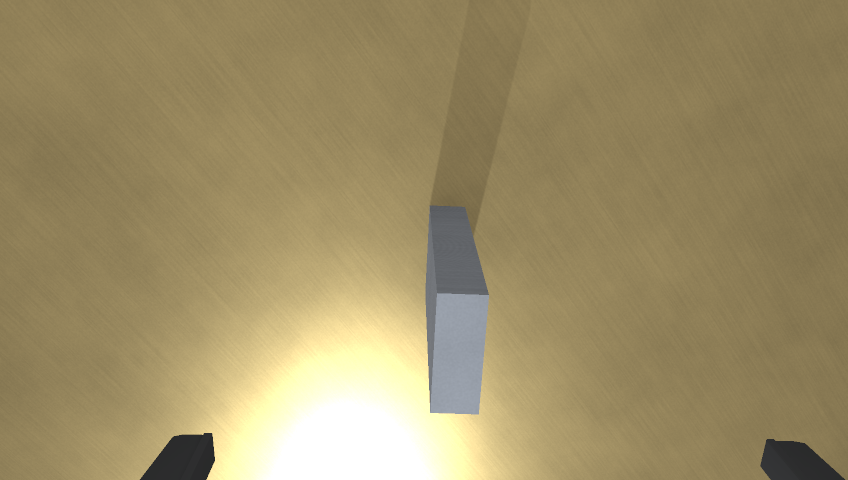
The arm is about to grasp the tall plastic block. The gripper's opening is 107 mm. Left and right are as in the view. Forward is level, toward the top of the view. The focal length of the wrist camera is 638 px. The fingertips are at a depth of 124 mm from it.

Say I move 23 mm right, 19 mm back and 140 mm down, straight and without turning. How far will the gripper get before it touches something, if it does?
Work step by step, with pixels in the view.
Path of the gripper's tip: (490, 449) to (505, 271)
Height above the table: 155 mm to 15 mm
Nothing is in the way.
Answer: All the way
